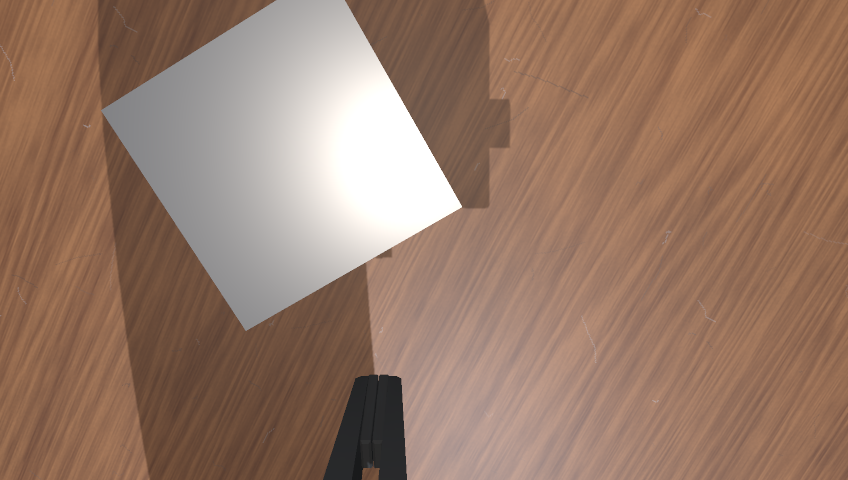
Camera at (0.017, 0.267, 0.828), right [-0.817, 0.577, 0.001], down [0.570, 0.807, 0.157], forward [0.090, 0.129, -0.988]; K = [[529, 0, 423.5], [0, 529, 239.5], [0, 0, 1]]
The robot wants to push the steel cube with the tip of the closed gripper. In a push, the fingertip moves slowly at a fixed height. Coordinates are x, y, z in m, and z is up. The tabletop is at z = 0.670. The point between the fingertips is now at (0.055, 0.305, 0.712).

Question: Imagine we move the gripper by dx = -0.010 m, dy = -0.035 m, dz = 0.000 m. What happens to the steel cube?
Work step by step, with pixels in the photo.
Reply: The push goes from (379, 386) to (324, 240).
In the photo, it goes mostly up.
The center of mass is at (311, 158). Projected to the push's height, it's at (295, 159).
The push's line passes through the center of mass.
Pushing up, through the center of mass, slides it with almost no turn.
Answer: It slides along with almost no turn.

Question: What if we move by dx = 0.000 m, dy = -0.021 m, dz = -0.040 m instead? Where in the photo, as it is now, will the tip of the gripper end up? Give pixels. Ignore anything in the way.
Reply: (349, 275)

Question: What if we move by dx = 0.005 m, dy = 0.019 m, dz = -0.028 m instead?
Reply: (411, 405)

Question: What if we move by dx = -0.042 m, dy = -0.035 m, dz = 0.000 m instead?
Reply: (443, 157)

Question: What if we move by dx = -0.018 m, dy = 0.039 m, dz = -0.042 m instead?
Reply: (507, 394)
